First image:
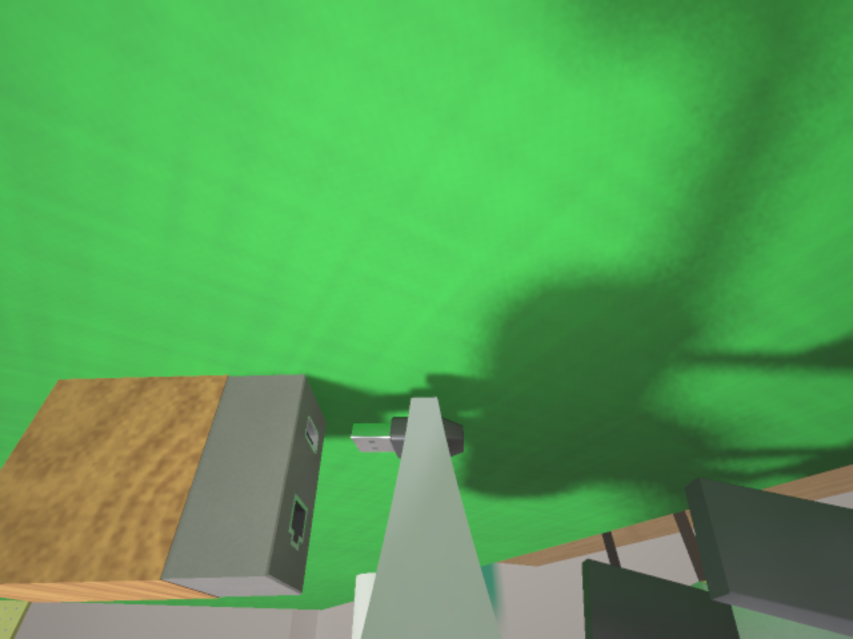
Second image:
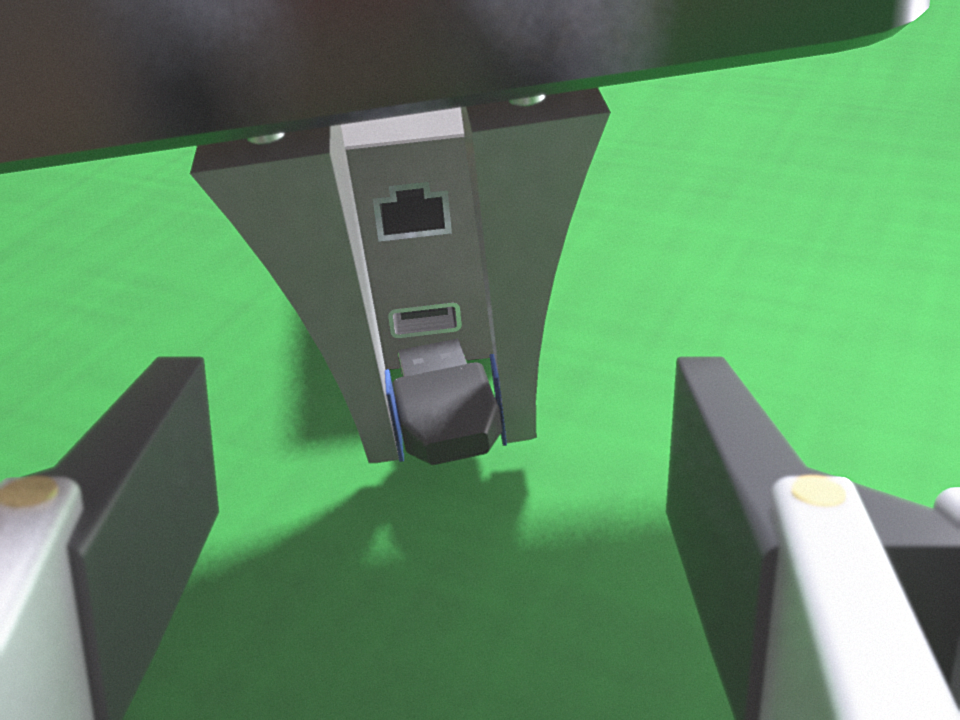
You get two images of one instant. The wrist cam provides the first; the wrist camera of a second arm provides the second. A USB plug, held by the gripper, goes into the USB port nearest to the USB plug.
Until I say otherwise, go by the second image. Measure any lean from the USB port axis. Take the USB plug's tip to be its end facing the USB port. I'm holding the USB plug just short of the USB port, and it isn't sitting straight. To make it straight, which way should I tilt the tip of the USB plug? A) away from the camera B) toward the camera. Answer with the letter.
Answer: B
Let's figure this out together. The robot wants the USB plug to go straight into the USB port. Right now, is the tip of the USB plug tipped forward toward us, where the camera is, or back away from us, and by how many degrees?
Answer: Back away from us, 5 degrees.
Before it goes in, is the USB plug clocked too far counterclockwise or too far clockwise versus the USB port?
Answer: counterclockwise
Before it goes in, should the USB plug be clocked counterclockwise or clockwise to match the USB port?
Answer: clockwise
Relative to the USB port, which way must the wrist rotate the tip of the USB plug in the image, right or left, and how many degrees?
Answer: Right, 5 degrees
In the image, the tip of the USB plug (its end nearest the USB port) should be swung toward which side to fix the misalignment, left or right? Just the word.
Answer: right
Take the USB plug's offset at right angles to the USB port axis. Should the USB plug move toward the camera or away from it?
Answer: away
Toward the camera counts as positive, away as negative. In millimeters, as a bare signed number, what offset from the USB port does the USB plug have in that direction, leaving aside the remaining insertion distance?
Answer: 1.2
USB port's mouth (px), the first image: (312, 435)
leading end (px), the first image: (356, 437)
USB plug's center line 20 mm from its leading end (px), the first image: (421, 438)
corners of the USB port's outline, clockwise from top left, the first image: (309, 418), (318, 436), (315, 451), (306, 434)
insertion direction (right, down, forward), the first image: [-1.00, 0.03, 0.00]
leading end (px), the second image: (429, 353)
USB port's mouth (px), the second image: (425, 320)
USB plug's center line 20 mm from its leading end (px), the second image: (446, 409)
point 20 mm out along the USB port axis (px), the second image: (431, 378)
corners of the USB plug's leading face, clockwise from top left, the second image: (396, 349), (458, 337), (461, 357), (400, 369)
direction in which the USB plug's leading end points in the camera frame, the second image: [-0.19, -0.49, 0.85]
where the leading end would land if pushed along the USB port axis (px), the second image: (425, 315)
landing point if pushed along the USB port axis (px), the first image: (311, 438)
